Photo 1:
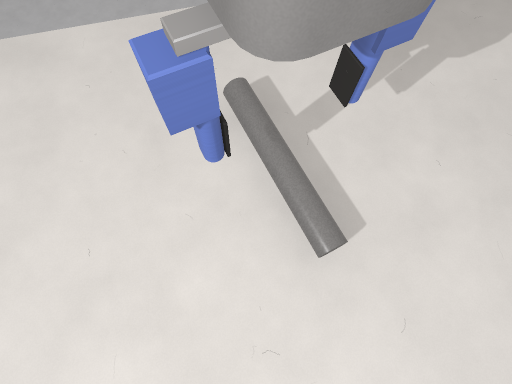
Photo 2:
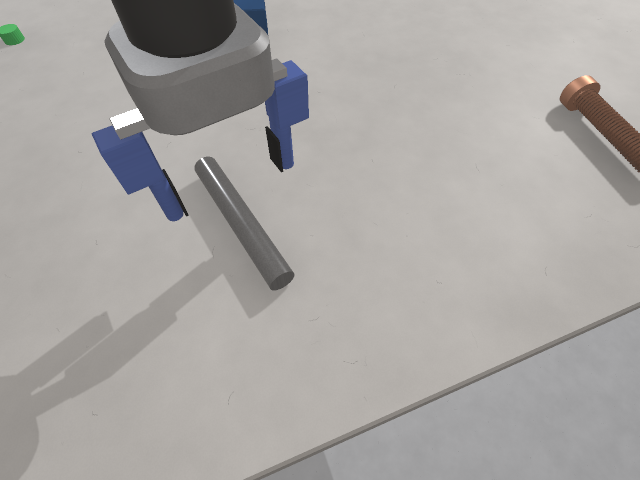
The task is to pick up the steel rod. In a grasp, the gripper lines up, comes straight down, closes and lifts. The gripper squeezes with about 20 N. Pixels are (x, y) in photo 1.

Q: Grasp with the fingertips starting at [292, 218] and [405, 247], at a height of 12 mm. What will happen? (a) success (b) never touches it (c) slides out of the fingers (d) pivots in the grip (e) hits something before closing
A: e
